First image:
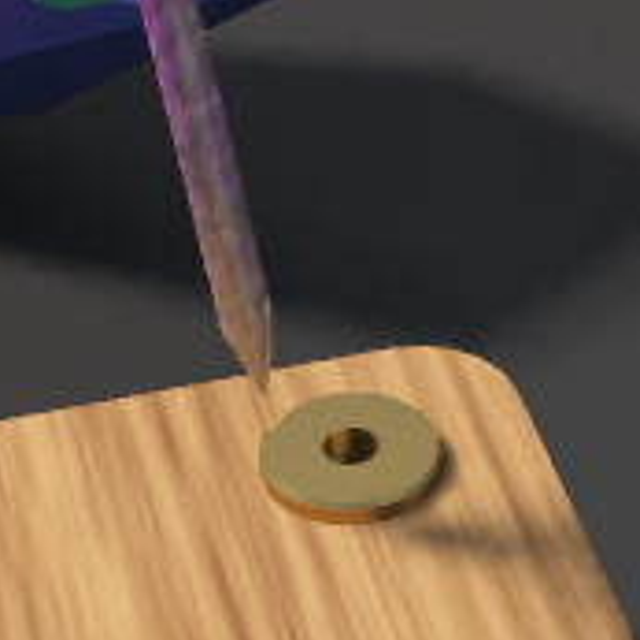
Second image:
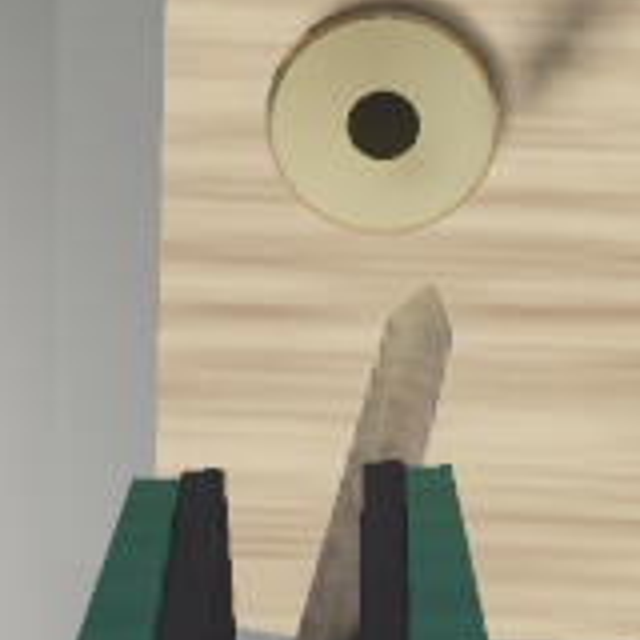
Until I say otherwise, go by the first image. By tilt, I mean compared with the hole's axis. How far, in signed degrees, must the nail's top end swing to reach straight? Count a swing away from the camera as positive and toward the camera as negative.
-6°
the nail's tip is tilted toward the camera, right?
yes
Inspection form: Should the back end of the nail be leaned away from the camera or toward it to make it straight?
The back end should be leaned 6° toward the camera.
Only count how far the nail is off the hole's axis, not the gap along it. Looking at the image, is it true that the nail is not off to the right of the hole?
Yes
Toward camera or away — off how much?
4.1 mm toward the camera.
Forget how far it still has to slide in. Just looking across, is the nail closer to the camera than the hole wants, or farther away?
closer
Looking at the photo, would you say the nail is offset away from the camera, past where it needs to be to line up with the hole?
No
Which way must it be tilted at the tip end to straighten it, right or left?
left
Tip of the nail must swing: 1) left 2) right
1
